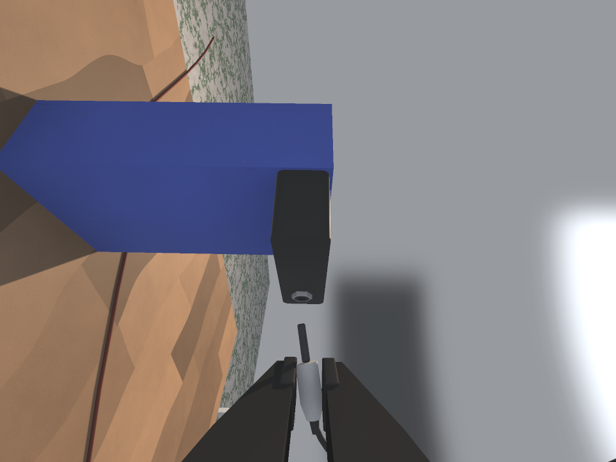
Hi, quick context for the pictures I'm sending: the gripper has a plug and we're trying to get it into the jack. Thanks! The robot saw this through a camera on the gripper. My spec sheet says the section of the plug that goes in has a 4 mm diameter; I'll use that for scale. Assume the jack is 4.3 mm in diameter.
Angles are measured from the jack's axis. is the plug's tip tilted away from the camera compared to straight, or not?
no

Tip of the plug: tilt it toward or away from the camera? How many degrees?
Away, 17°

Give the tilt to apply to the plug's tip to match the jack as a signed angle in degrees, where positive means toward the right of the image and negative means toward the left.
+10°

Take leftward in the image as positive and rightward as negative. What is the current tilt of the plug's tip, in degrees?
10°

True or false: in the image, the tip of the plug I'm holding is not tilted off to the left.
False

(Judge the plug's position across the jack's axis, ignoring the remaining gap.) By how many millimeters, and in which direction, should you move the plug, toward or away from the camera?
3 mm toward the camera

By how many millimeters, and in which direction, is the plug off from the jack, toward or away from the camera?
3 mm away from the camera
